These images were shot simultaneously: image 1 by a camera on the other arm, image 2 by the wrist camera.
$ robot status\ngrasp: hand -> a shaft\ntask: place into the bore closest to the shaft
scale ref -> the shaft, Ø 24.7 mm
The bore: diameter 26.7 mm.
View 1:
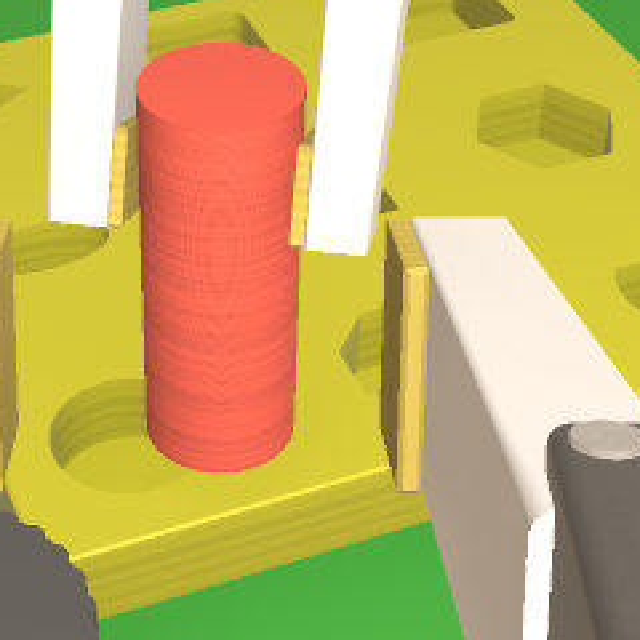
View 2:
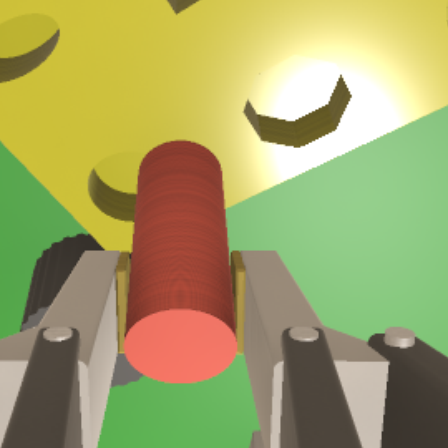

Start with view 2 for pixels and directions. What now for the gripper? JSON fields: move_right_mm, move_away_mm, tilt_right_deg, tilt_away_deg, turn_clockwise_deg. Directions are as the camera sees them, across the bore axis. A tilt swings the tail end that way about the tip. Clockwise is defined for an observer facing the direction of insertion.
{"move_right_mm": -14.2, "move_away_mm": 5.7, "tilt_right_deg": 0, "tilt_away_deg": 3, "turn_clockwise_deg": 0}
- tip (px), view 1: (220, 421)
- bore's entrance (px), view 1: (129, 433)
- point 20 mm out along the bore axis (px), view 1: (124, 344)
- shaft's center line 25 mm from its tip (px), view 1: (220, 304)
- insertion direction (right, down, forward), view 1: [0.02, 0.79, 0.62]
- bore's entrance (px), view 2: (131, 188)
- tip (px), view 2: (180, 176)
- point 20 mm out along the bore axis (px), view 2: (128, 233)
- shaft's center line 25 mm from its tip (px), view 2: (180, 230)
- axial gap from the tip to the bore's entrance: 1 mm
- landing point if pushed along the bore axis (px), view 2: (180, 175)
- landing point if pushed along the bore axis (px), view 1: (220, 424)
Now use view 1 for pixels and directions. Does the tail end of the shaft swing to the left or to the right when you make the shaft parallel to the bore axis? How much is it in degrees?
0°
